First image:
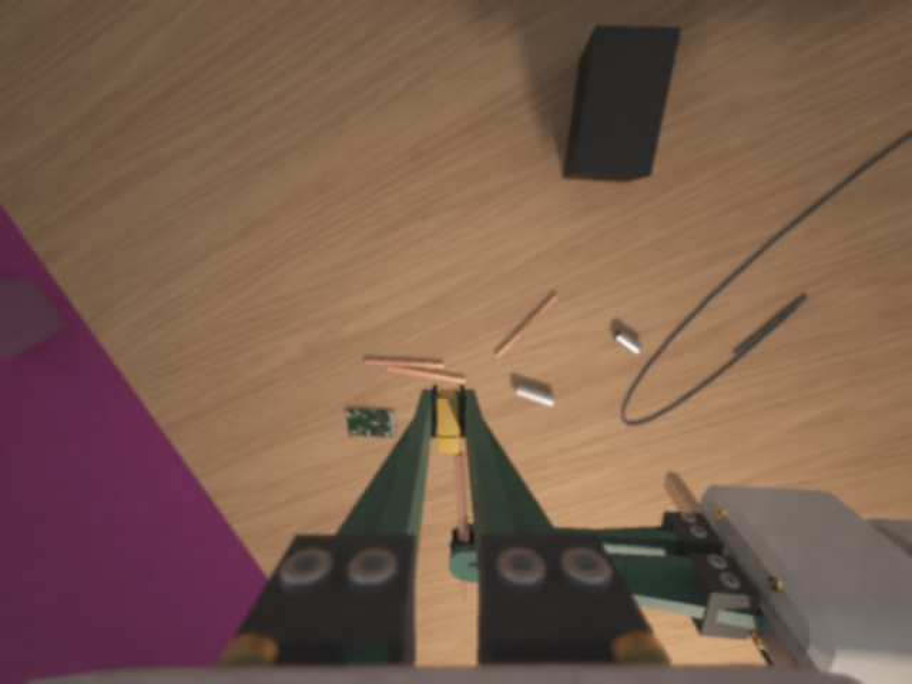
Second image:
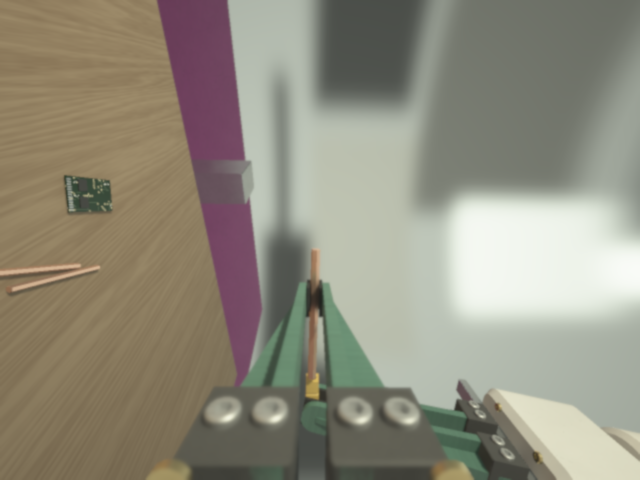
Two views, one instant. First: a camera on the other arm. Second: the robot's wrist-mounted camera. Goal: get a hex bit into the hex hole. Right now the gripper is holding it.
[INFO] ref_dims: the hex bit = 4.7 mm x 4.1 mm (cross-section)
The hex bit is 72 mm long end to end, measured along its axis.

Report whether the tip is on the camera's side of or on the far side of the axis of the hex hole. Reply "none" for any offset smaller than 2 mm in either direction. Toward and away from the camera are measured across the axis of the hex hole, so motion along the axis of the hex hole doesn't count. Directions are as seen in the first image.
none
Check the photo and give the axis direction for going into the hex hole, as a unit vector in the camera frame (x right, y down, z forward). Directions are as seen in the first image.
[0.00, -0.95, -0.30]
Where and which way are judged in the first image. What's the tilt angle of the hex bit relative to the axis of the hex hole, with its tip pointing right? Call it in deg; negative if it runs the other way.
-3
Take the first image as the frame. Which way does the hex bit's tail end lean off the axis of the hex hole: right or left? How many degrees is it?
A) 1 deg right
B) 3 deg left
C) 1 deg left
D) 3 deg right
D
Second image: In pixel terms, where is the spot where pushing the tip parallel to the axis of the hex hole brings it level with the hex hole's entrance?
[311, 382]
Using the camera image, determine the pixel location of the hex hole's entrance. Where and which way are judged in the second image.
[312, 377]
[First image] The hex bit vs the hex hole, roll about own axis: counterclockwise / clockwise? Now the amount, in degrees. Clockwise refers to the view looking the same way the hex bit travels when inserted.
Hard to tell from this view: probably between 3 deg clockwise and 26 deg counterclockwise. A closer look or another angle would help.
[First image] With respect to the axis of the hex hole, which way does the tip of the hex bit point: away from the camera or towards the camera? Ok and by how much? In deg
Away, 1 deg
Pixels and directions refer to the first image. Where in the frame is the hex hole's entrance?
[448, 448]
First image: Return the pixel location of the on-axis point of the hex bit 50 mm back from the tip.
[464, 557]
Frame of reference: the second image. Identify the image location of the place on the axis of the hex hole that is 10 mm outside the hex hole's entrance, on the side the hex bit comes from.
[312, 361]
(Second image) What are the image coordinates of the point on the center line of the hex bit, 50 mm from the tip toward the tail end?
[314, 291]
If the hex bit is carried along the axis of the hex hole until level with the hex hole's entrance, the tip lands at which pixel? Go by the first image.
[459, 448]
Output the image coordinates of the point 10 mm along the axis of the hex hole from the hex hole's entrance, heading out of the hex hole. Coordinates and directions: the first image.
[448, 470]
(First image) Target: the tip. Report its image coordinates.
[459, 454]
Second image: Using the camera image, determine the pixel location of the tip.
[311, 377]
